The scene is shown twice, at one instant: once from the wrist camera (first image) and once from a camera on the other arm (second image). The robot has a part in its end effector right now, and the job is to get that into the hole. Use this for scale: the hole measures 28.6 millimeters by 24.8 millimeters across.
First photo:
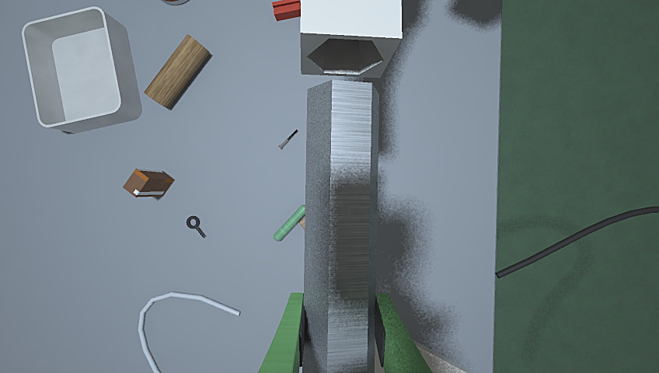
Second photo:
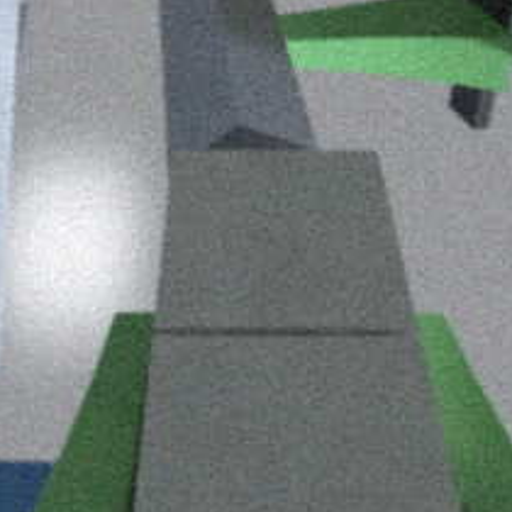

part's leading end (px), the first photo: x=344, y=91
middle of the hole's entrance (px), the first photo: x=345, y=58
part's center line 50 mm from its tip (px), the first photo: x=341, y=224
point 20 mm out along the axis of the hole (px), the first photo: x=345, y=111
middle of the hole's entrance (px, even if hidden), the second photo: x=272, y=243
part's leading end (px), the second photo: x=247, y=198
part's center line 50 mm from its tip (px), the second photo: x=222, y=51
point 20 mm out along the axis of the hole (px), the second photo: x=268, y=166
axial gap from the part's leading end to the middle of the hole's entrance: 11.3 mm
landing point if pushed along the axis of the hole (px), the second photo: x=248, y=244
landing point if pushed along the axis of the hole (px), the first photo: x=344, y=63
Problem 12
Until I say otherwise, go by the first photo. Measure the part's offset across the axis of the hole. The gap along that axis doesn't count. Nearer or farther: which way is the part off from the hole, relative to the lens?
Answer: Farther
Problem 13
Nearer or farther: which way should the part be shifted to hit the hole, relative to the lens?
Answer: Nearer
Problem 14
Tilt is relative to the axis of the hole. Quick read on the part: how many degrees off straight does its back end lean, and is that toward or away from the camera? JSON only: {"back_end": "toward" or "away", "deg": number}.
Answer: {"back_end": "away", "deg": 5}
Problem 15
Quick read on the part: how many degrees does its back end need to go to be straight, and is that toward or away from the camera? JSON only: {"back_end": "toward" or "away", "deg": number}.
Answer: {"back_end": "toward", "deg": 5}
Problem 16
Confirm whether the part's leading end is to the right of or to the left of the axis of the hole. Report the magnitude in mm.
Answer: left, 0.6 mm
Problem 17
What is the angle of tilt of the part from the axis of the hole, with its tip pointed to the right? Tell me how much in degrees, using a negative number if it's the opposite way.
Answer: +1
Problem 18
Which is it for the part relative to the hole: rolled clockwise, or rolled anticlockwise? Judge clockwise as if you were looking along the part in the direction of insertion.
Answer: clockwise
